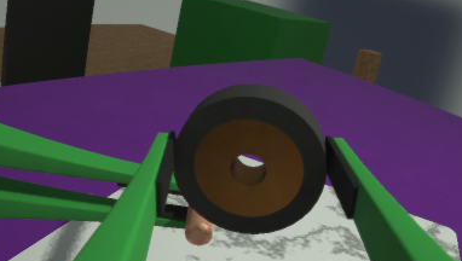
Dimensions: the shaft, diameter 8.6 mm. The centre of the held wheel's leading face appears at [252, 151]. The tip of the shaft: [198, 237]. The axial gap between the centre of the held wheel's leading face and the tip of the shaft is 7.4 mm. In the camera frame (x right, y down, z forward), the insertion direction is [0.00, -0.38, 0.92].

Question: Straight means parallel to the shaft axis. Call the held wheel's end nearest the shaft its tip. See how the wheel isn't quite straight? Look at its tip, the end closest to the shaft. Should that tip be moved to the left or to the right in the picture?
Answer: Left

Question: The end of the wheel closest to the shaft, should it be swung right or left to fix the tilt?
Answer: It should be swung left.

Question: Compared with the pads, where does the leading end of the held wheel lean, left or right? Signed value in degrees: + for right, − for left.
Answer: 9.2

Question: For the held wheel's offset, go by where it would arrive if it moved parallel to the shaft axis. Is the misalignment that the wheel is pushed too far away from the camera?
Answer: No

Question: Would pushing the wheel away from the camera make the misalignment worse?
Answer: No

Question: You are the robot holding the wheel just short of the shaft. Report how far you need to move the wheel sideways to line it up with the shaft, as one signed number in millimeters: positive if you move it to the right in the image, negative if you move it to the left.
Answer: -16 mm

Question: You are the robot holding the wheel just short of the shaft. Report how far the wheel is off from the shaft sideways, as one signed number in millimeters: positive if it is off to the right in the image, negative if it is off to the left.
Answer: +16 mm
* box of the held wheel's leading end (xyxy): [182, 82, 325, 212]
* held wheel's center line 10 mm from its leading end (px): [248, 169]
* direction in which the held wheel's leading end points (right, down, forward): [0.18, -0.42, 0.89]
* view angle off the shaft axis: 34.1 degrees
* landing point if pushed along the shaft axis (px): [250, 141]
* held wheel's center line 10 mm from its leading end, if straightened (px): [255, 167]
